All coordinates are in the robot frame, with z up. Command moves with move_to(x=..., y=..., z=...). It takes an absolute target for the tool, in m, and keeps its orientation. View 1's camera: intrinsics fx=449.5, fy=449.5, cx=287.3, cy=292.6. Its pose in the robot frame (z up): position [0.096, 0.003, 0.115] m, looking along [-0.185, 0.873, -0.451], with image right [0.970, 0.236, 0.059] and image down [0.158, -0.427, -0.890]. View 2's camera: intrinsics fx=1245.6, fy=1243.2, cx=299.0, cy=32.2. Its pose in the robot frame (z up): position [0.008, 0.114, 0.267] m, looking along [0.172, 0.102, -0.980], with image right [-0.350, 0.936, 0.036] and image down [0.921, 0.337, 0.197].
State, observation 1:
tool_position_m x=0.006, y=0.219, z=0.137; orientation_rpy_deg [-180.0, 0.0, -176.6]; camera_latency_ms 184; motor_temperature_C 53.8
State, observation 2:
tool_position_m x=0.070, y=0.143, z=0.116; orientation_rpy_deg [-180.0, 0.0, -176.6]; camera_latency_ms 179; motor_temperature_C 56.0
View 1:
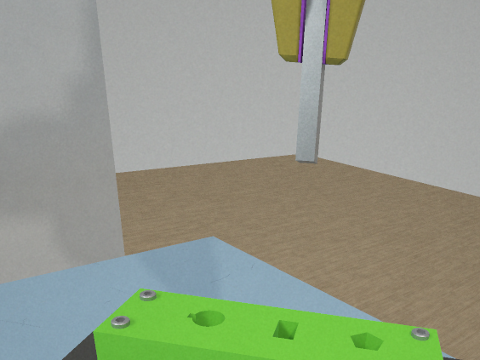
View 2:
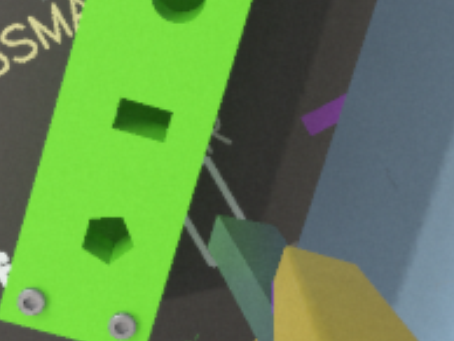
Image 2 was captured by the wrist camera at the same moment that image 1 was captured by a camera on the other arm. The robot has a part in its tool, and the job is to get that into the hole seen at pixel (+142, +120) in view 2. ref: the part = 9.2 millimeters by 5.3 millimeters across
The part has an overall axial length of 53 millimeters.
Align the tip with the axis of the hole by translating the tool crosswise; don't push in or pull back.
move_to(x=0.071, y=0.124, z=0.116)

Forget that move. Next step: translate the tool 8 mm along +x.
move_to(x=0.078, y=0.143, z=0.116)

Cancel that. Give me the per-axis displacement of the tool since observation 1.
x=0.064, y=-0.076, z=-0.021
